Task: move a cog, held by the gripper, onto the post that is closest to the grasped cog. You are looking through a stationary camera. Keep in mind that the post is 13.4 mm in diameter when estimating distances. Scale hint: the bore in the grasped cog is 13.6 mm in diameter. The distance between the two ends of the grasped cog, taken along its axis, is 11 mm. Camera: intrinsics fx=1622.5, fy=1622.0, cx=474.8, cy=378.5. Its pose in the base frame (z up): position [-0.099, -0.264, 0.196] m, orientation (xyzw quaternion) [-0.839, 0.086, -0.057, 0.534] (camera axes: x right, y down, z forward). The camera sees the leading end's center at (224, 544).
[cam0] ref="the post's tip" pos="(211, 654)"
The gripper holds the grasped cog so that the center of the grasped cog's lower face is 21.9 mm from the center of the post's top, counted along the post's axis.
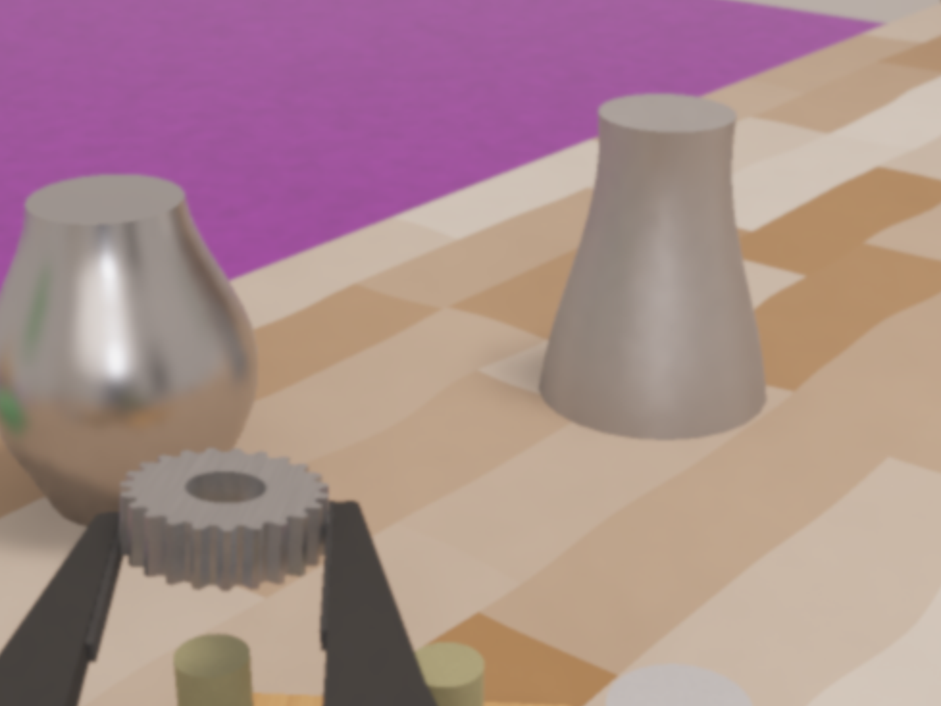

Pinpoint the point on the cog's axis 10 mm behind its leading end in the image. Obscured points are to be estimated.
(225, 490)
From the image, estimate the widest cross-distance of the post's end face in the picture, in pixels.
77 px
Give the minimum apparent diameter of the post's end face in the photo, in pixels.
43 px
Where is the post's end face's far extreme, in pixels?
(210, 633)
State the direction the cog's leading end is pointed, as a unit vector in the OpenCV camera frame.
[-0.08, 0.94, 0.33]
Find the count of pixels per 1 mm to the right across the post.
5.8
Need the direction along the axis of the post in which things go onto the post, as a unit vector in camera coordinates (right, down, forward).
[0.00, 0.91, 0.42]
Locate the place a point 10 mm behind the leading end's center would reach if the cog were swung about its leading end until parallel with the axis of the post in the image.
(220, 493)
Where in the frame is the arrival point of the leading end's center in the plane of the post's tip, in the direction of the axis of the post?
(231, 652)
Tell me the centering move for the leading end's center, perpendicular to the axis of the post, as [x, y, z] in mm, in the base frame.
[-3.5, -0.1, 0.0]
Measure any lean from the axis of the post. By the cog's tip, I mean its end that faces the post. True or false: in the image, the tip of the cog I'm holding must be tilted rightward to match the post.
True
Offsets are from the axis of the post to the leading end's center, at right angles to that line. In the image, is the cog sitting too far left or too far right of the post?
Right
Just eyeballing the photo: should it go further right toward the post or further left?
It should go further left.
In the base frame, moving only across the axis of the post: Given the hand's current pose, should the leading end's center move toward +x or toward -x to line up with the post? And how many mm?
-x, 3.5 mm
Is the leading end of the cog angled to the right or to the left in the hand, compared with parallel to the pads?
Left
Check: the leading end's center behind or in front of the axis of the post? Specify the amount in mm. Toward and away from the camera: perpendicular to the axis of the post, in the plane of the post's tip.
Behind, 0.2 mm
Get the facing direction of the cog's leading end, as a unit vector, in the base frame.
[-0.09, -0.09, -0.99]
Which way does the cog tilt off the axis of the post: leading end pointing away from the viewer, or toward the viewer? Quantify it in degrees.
Toward, 5 degrees
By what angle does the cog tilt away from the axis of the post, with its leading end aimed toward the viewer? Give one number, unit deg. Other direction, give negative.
5
